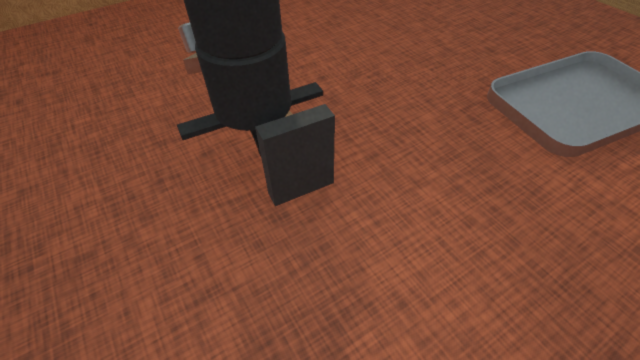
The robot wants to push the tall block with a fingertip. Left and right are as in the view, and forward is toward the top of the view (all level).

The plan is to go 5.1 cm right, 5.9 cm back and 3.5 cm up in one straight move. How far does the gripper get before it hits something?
About 0.1 cm
